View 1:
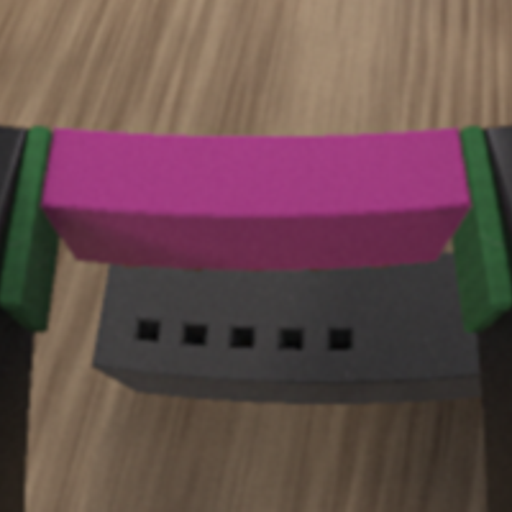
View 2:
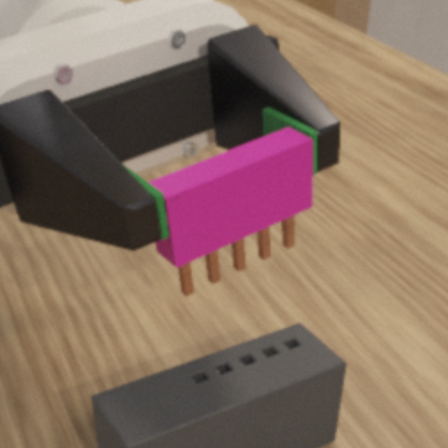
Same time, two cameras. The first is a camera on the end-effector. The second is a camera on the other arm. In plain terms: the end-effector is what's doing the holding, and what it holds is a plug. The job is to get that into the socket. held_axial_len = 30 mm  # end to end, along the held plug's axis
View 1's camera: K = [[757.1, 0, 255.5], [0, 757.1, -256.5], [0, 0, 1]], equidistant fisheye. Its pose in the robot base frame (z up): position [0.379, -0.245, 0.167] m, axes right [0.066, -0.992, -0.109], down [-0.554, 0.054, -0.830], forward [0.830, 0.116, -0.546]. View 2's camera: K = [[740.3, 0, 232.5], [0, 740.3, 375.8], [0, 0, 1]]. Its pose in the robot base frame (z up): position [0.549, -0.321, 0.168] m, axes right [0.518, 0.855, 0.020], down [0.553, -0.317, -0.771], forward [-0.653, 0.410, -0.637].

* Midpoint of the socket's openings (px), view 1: [242, 337]
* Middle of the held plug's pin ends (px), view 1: [256, 263]
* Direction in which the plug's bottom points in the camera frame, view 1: [0.00, 0.83, 0.55]
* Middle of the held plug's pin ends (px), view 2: [239, 268]
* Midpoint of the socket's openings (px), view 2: [247, 359]
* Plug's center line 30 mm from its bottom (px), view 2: [231, 160]
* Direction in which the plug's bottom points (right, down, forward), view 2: [0.07, 0.73, 0.68]
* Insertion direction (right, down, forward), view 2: [-0.02, 0.77, 0.64]
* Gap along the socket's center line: 34.6 mm
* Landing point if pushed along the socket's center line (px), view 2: [236, 372]
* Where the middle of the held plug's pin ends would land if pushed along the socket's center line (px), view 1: [278, 319]

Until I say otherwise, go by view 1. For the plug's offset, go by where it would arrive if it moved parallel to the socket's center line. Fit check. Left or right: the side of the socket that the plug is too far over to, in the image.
Right

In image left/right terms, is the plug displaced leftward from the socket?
No

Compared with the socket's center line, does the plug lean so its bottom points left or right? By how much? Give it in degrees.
Left, 6°

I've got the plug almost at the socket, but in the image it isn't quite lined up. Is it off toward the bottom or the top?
top

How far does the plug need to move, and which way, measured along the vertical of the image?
3.2 mm toward the bottom

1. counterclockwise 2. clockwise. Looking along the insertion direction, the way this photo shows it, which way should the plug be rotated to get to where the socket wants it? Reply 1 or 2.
2

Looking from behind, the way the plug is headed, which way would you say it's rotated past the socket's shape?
Counterclockwise.

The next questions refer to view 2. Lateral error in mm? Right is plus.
-2.9 mm

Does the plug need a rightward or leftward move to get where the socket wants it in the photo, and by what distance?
Rightward, 2.9 mm
